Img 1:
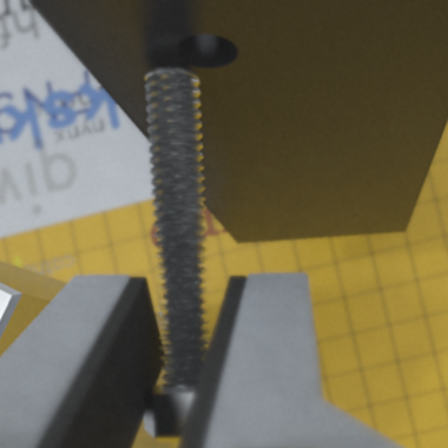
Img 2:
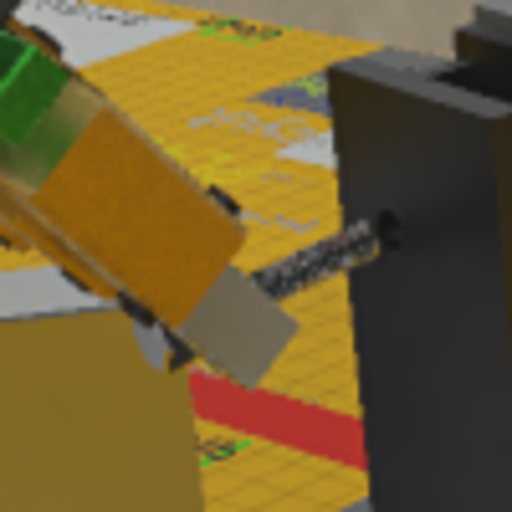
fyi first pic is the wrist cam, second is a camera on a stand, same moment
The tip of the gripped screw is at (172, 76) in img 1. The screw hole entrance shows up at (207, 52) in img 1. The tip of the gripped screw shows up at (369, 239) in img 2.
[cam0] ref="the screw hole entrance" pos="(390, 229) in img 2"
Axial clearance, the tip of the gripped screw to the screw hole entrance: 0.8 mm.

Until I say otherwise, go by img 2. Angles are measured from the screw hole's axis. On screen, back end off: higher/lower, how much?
Lower, 6°
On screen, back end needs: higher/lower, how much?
Higher, 6°
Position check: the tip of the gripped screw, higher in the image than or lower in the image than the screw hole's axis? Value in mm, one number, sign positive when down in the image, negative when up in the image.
0.4
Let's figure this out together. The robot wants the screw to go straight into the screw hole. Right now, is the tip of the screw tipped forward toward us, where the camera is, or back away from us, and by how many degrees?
Forward toward us, 5 degrees.
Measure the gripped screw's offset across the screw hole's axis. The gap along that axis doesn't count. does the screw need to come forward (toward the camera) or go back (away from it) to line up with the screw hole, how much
forward, 4.2 mm
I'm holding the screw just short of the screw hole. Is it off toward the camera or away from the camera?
It's off away from the camera.
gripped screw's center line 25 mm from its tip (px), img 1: (186, 352)
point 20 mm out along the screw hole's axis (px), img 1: (218, 282)
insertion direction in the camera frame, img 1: [-0.05, -1.00, 0.04]
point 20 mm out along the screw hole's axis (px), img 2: (255, 272)
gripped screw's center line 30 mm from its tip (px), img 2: (167, 333)
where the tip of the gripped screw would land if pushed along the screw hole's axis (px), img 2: (374, 237)
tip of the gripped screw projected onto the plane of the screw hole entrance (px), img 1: (171, 67)
